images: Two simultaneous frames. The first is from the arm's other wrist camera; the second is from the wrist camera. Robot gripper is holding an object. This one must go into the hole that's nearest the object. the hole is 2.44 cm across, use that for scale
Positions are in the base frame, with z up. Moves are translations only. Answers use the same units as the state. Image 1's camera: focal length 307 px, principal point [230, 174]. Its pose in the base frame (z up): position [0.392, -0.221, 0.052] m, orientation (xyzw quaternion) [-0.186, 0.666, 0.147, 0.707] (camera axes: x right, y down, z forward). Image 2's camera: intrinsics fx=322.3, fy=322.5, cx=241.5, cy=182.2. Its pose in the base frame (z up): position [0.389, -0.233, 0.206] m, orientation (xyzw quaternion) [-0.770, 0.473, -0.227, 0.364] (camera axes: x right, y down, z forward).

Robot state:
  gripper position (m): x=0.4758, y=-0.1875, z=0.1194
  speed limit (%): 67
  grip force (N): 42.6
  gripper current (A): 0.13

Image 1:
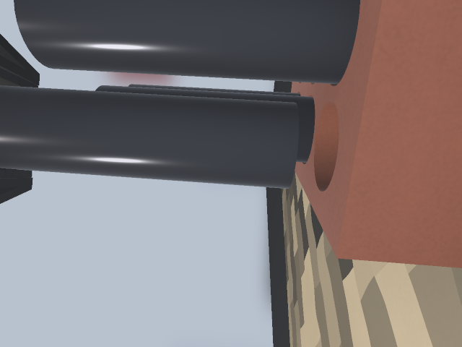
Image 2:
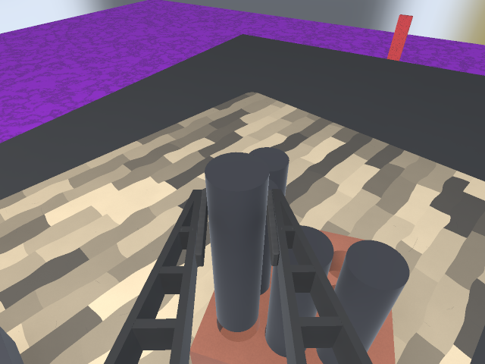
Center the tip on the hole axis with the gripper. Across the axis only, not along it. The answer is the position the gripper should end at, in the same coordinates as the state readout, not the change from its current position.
x=0.4759, y=-0.1880, z=0.1194
